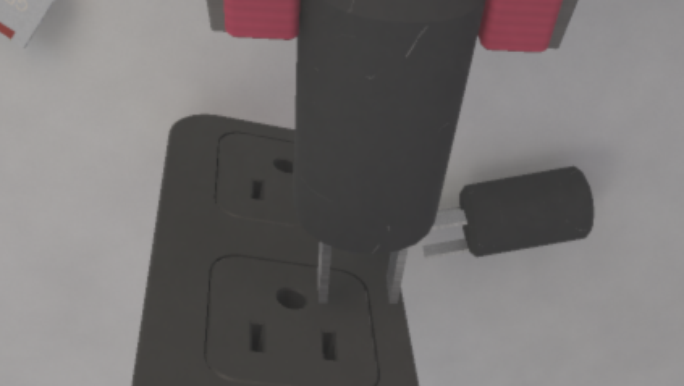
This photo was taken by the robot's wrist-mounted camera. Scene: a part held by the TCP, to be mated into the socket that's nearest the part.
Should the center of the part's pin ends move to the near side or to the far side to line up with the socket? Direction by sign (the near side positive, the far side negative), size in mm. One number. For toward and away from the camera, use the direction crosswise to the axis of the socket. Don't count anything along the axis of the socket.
+11.9
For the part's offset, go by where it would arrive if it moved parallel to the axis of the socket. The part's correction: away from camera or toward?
Toward the camera.
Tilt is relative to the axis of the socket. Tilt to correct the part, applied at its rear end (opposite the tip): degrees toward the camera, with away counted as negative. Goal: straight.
-10.7°
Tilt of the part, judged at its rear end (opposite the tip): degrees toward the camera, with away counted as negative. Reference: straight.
10.7°
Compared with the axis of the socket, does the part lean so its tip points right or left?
right
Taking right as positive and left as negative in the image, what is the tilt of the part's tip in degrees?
7.7°
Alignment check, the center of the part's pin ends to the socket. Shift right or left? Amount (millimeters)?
8.3 mm left
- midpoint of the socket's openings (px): (292, 320)
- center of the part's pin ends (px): (355, 270)
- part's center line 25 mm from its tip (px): (368, 165)
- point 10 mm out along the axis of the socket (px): (304, 278)
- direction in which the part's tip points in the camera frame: [-0.10, 0.57, 0.81]
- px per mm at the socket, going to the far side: 3.8
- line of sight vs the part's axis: 42.0°
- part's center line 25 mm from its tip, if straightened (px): (392, 154)
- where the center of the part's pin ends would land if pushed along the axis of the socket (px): (348, 292)
